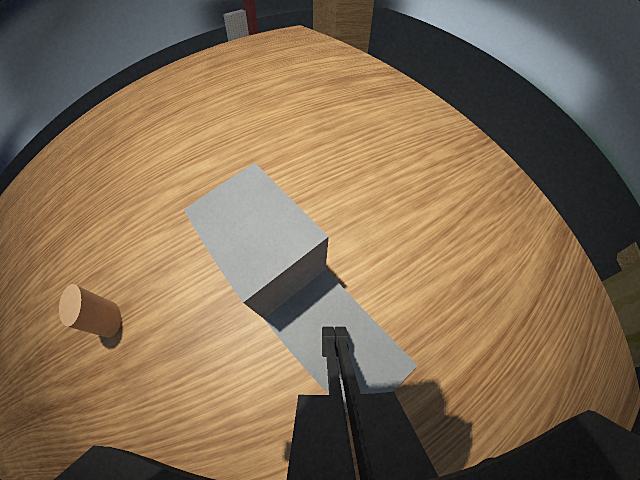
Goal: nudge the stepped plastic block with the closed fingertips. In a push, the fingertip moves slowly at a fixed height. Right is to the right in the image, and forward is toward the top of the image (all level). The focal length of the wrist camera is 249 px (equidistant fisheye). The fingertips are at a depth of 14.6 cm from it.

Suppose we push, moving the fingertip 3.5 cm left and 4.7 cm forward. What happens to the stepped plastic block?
It slides along with almost no turn.
